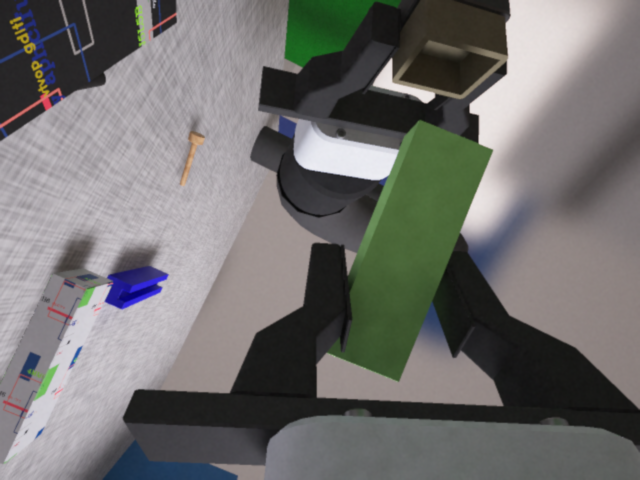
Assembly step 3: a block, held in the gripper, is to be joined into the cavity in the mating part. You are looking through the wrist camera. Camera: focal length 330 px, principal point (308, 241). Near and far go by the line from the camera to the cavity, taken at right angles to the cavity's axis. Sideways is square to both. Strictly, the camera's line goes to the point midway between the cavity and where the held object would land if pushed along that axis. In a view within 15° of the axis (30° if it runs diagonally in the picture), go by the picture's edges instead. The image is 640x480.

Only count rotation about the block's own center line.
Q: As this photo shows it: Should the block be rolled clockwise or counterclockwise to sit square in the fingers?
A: Clockwise

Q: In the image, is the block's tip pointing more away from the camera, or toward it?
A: Away
